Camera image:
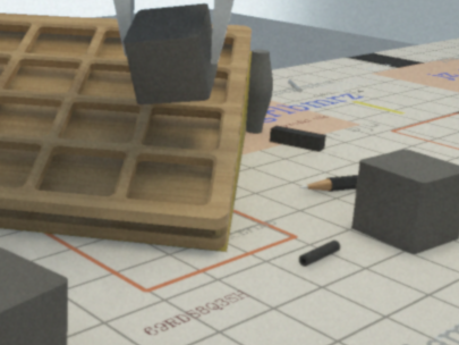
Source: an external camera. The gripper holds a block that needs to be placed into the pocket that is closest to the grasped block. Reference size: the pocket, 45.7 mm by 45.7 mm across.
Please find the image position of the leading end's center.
[178, 83]
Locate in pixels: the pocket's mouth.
[182, 125]
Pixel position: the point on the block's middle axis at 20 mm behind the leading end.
[172, 55]
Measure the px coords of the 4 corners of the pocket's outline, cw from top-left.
[152, 104], [222, 109], [215, 149], [140, 143]
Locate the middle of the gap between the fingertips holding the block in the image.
[171, 59]
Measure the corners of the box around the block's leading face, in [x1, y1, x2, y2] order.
[135, 63, 218, 105]
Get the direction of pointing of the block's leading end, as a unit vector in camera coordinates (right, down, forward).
[0.21, 0.82, 0.53]
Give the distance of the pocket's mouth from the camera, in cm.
51.2 cm
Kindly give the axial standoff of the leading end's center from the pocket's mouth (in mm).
25.4
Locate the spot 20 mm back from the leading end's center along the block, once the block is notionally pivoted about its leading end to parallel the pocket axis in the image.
[178, 55]
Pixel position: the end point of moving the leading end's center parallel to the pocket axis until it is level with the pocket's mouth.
[177, 118]
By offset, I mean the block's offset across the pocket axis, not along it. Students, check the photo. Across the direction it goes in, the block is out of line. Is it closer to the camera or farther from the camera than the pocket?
Farther
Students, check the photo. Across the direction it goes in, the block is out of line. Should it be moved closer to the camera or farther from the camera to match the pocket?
Closer
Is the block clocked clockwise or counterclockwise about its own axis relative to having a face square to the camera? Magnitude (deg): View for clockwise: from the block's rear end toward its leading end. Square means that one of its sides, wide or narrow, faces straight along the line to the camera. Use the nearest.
14.6 deg clockwise
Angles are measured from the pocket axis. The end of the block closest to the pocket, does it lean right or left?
It leans right.
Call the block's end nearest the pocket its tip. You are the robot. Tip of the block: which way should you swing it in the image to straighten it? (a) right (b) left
b
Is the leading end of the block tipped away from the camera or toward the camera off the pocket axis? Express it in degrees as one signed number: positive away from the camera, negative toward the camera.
-1.0
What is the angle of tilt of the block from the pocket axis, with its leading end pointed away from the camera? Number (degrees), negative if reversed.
-1.0
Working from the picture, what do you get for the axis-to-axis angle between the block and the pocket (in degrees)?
9.9
